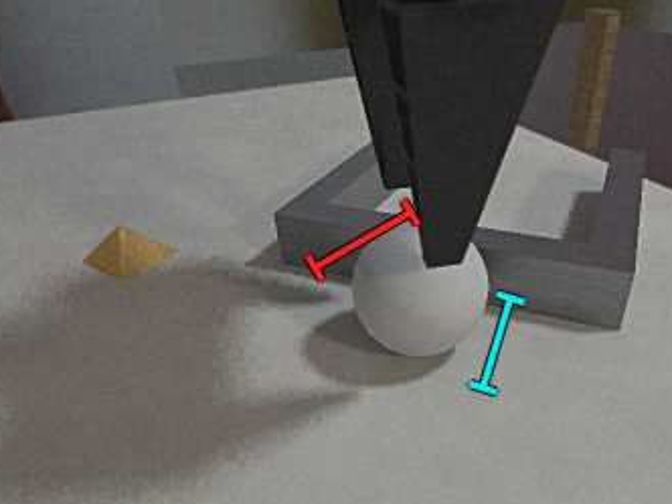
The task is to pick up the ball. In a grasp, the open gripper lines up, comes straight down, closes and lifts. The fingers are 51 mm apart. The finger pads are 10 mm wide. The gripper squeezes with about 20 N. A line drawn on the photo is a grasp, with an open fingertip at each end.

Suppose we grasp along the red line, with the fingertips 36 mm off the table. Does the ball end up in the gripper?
No
